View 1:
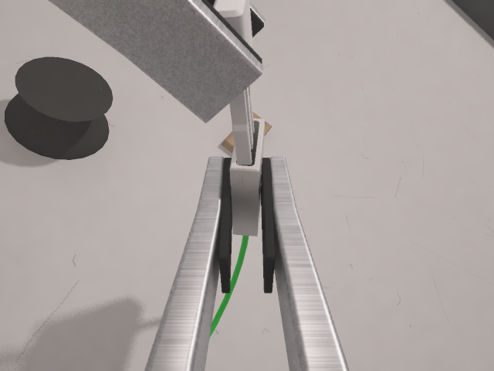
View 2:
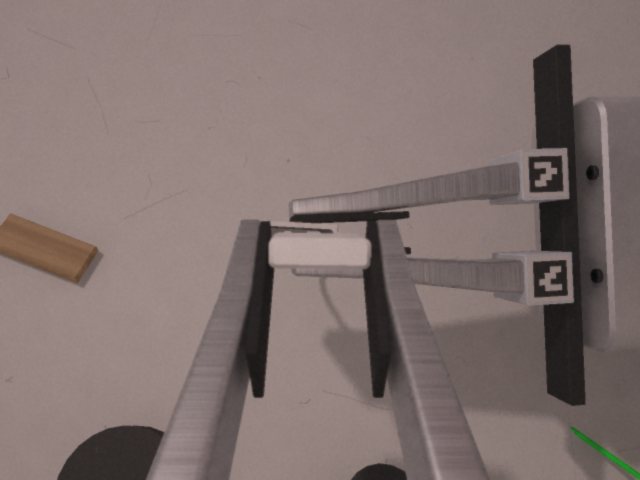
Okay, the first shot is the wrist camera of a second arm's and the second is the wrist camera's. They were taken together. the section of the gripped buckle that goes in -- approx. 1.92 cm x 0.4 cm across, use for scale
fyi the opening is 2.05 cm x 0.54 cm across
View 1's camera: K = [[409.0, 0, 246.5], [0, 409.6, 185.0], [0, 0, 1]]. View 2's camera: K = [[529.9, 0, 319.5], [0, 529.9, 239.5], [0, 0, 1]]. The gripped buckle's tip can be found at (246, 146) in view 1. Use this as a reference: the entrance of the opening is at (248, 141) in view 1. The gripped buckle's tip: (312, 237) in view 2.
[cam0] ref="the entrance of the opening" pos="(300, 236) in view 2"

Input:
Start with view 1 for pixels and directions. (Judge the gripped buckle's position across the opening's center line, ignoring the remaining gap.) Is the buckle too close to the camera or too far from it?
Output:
Too close
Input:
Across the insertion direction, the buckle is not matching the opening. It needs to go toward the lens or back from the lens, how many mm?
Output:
Back from the lens, 3.7 mm.
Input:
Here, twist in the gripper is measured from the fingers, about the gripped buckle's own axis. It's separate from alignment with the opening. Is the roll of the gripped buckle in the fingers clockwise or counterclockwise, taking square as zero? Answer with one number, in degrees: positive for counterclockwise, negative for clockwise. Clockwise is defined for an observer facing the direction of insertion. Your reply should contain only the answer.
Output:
-1
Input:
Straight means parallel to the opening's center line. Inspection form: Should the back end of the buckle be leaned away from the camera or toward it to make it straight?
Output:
The back end should be leaned 7° toward the camera.
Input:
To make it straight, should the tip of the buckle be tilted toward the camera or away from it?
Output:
The tip should be tilted 7° away from the camera.
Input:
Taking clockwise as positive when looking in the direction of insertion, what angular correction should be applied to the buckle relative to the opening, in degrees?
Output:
3°
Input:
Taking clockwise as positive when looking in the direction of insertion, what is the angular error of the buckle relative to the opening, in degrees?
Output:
-3°
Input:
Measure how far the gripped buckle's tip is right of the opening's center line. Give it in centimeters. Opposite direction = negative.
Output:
-0.07
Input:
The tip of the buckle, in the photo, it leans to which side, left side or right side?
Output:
right
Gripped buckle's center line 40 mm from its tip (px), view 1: (231, 4)
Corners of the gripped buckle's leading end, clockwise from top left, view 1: (241, 130), (254, 129), (251, 164), (237, 164)
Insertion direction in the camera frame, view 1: [0.00, 0.67, 0.74]
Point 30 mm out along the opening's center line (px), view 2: (315, 235)
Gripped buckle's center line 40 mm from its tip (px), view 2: (319, 252)
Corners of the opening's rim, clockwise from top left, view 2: (267, 225), (333, 229), (332, 246), (266, 243)
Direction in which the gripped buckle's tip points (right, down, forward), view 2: [-0.05, -0.09, 0.99]
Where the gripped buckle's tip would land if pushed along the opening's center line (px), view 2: (312, 237)
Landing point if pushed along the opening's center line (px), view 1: (246, 150)
